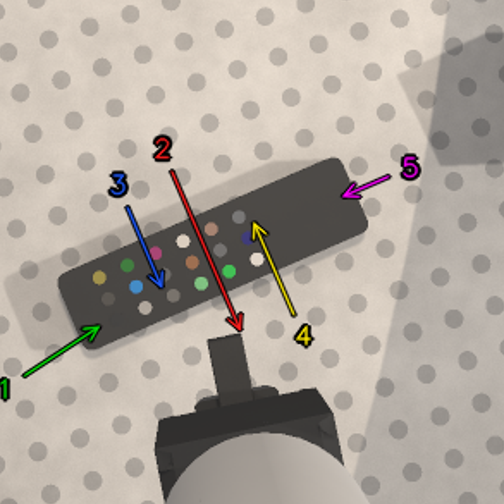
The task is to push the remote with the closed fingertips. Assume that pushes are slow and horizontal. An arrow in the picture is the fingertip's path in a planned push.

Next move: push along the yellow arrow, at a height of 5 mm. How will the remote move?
It slides, and turns counterclockwise by about 25° (seen from above).

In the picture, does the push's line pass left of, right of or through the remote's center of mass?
Right of it

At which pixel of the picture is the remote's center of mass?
[212, 252]
